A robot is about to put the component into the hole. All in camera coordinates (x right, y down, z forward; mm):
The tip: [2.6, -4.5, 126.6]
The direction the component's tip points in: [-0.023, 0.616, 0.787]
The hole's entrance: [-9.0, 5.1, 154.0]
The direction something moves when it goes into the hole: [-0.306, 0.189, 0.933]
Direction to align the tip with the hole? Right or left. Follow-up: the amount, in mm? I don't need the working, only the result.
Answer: 2 mm left
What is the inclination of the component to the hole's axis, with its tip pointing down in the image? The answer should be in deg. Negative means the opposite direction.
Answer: 27
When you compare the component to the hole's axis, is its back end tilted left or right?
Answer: Left
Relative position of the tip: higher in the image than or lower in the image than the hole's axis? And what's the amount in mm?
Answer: 4 mm higher
